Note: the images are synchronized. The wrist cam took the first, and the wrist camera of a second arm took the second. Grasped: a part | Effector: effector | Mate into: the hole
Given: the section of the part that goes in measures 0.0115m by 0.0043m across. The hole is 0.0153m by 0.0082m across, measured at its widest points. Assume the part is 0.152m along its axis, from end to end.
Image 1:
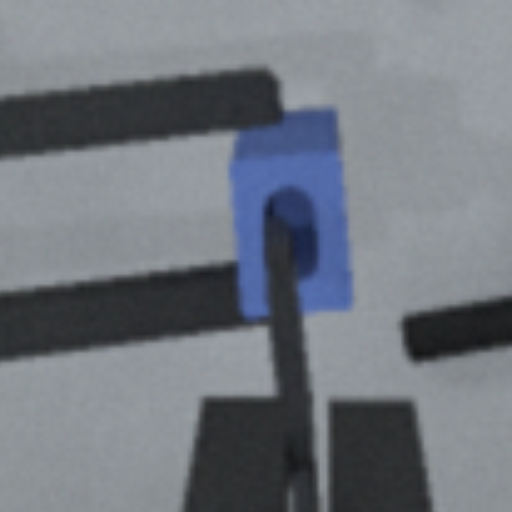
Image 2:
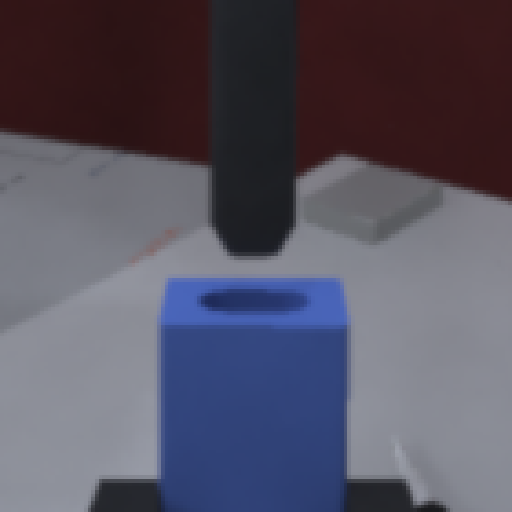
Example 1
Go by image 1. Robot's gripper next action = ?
Tilt the part's tail end 3° left, pivoting on its leading end. Shift the part 1.9 mm right. Then slide it straight in.

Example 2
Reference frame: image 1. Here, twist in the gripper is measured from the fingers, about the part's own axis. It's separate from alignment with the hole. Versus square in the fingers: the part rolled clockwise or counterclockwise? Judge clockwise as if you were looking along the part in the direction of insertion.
counterclockwise
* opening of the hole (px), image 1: [291, 234]
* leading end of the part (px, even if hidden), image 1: [278, 246]
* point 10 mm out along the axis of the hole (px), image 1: [290, 251]
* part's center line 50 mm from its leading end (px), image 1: [289, 348]
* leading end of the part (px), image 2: [253, 254]
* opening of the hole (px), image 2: [254, 300]
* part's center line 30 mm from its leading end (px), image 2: [254, 33]
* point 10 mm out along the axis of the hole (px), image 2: [254, 230]
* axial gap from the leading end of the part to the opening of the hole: 7.3 mm
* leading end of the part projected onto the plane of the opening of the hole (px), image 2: [253, 305]
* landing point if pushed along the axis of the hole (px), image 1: [279, 234]
